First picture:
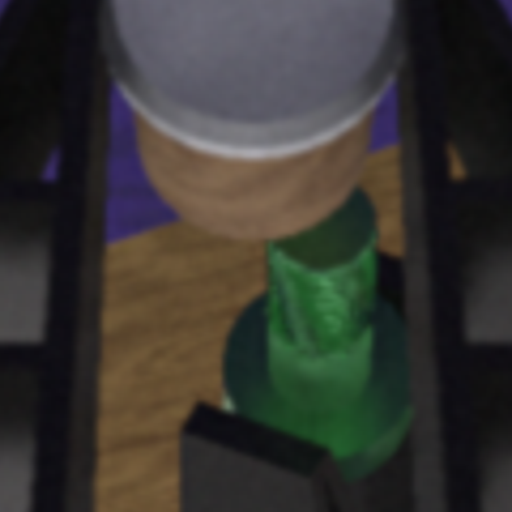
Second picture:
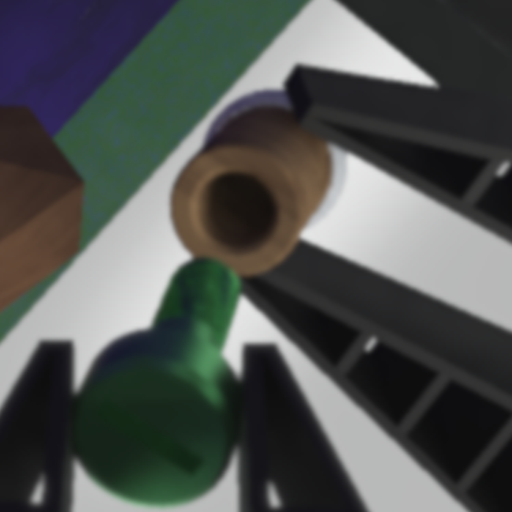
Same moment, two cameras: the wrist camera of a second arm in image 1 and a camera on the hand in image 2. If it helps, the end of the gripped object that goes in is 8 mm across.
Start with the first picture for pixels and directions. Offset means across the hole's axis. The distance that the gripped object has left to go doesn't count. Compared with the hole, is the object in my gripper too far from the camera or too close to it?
It's too close to the camera.
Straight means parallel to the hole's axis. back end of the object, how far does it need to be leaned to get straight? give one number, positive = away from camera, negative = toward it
+7°
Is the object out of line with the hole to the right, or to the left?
right
